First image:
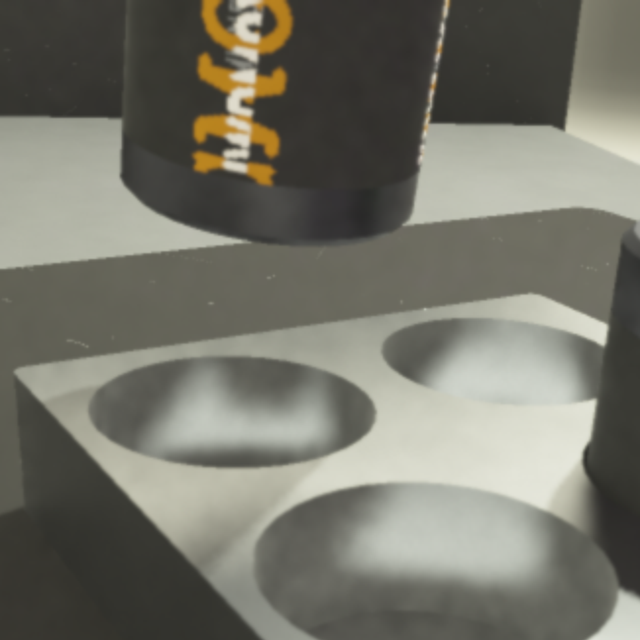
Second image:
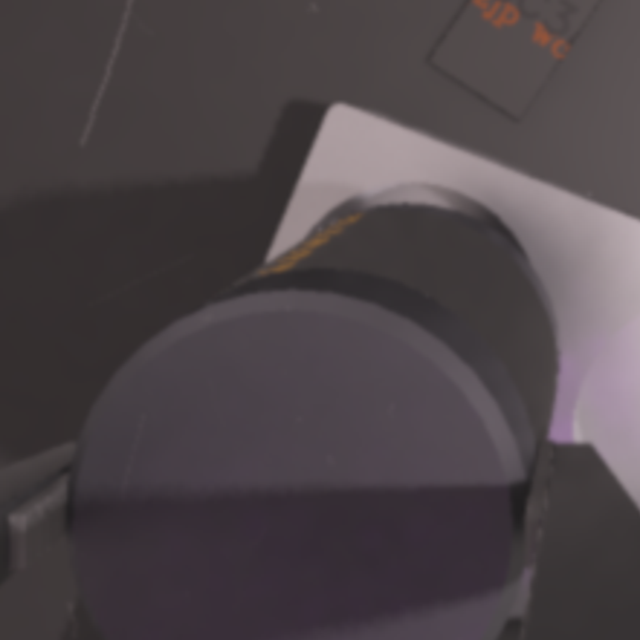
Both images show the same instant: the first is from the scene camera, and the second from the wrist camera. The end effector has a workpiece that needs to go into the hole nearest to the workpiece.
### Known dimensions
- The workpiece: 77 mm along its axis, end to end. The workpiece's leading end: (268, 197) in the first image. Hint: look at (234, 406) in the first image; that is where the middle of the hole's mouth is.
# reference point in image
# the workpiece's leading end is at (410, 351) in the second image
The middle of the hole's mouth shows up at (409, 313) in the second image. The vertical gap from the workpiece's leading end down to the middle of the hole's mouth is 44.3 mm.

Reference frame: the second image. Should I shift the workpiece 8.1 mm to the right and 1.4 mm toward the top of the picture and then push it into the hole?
Not yet. That move goes the wrong way. Tilt the workpiece's tail end 7° toward the top of the picture, pivoting on its leading end. Shift the workpiece 8.1 mm to the left and 1.4 mm toward the top of the picture. Then push it straight in.
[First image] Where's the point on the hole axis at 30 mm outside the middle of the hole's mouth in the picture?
(235, 271)
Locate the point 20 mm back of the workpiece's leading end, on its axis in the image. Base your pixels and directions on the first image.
(278, 98)
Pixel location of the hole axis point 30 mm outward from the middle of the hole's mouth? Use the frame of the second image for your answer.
(383, 332)
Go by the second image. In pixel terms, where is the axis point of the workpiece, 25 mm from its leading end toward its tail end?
(382, 392)
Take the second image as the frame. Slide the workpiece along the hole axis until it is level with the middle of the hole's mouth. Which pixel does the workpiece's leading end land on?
(443, 318)
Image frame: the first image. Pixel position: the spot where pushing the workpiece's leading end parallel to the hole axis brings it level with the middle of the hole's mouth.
(263, 397)
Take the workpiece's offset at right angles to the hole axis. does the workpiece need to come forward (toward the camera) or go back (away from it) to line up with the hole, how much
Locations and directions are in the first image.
forward, 5.3 mm
